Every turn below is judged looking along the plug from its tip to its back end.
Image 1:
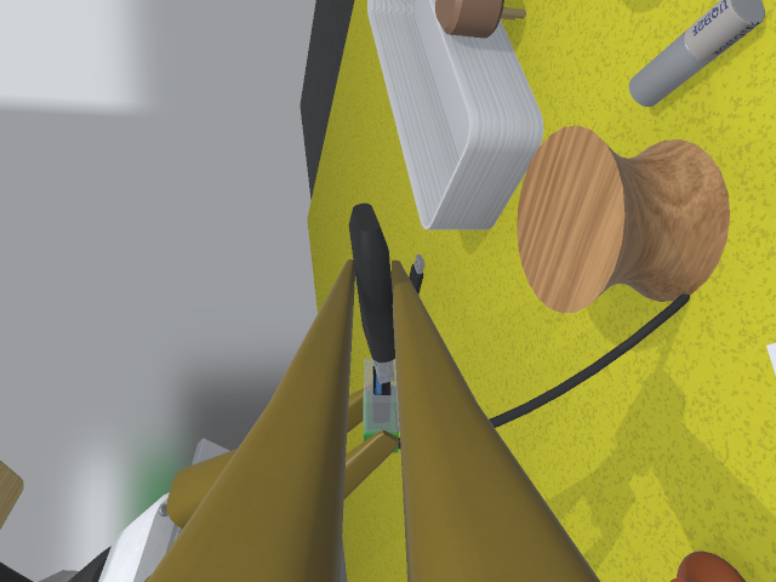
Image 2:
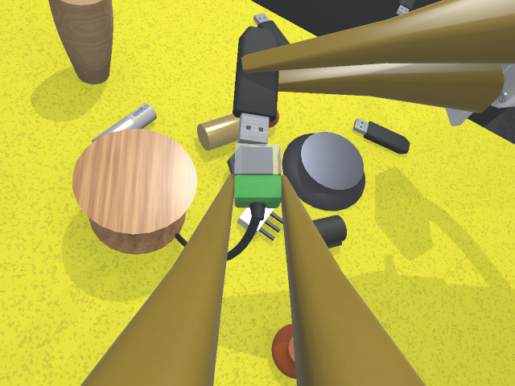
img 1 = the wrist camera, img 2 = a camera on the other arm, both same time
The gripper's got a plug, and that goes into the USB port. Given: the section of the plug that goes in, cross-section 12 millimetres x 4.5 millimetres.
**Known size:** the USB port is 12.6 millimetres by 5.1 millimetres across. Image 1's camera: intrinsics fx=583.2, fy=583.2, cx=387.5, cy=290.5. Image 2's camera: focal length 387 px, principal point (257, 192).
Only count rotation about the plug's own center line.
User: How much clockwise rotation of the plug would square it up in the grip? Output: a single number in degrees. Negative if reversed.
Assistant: -13

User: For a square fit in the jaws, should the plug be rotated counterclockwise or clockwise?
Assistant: counterclockwise
